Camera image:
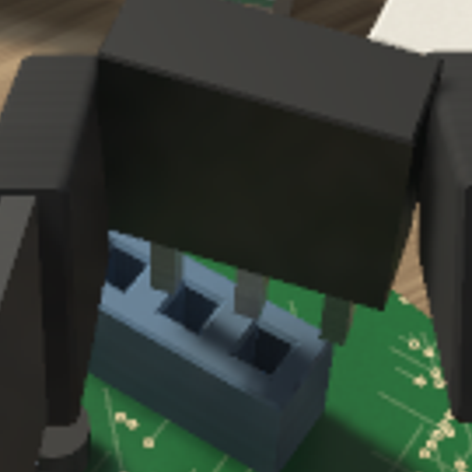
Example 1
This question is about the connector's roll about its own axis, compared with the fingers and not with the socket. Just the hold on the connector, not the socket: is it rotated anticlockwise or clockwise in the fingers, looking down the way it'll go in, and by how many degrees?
Clockwise, 18°
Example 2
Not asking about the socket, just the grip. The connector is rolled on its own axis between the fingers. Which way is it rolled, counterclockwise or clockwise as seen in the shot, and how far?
Clockwise, 18°
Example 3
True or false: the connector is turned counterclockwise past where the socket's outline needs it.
True
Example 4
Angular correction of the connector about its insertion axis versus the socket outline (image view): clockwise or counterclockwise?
clockwise
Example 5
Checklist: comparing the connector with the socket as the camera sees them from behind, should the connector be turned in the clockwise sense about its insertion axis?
Yes
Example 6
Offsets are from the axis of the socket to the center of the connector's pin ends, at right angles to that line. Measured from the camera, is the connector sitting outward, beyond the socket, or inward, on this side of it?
Inward
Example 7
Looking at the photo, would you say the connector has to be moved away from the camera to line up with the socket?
Yes
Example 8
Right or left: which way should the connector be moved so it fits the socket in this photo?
left
